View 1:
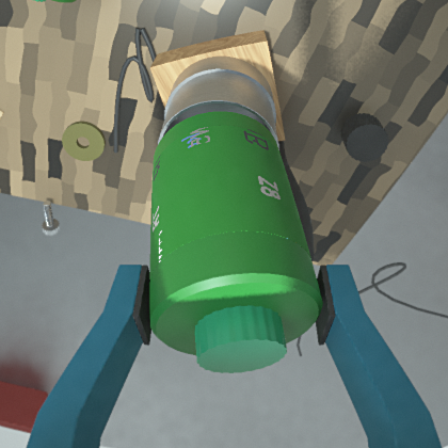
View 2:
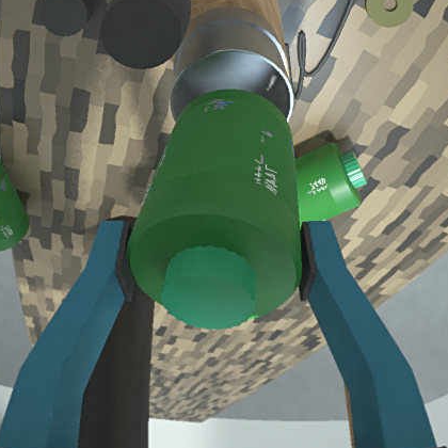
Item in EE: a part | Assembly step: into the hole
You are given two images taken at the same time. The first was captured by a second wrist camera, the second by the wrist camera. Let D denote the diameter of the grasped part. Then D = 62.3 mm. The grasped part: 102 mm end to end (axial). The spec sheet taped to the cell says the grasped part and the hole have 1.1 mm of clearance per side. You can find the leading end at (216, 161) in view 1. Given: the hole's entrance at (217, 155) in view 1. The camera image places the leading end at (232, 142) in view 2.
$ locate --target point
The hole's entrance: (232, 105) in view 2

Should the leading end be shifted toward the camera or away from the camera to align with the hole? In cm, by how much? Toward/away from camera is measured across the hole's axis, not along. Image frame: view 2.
0.96 cm toward

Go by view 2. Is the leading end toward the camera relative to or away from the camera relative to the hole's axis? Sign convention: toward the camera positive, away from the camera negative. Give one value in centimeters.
-0.96

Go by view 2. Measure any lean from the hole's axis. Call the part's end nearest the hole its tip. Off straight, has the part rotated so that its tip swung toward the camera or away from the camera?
Away from the camera

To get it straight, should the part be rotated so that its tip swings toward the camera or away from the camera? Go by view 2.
Toward the camera

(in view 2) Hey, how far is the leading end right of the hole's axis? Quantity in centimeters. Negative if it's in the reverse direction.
-0.09
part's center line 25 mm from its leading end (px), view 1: (221, 196)
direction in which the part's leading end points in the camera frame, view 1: [-0.11, -0.85, 0.52]
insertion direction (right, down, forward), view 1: [0.00, -0.79, 0.61]
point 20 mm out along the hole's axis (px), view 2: (233, 126)
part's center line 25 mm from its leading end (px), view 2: (228, 169)
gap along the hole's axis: 2.08 cm
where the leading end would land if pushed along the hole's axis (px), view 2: (231, 119)
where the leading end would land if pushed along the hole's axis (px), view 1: (217, 140)

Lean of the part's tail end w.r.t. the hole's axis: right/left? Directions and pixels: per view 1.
right

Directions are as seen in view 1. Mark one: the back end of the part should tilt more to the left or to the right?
left

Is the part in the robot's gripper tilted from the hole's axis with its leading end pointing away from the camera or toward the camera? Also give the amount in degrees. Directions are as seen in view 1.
6° toward
